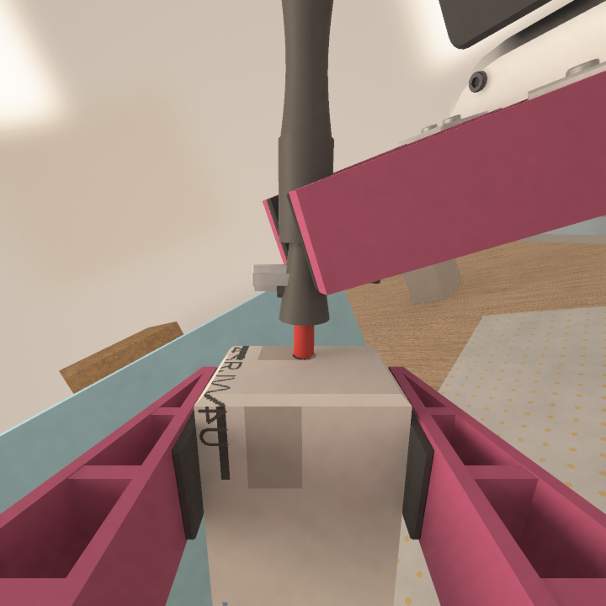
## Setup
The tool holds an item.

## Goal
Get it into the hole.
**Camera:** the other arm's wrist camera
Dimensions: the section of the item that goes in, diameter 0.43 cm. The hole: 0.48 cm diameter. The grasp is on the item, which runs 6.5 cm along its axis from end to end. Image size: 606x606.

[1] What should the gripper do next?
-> It's lined up and straight, so slide it straight in.
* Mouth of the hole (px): [304, 355]
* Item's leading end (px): [303, 354]
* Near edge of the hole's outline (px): [304, 359]
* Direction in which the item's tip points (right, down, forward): [-0.01, 0.97, 0.24]
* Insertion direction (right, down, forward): [0.00, 0.97, 0.23]
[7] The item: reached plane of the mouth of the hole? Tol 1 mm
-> Yes
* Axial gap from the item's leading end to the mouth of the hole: 0.2 mm
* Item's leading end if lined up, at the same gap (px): [304, 354]
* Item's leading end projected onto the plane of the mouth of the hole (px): [303, 354]
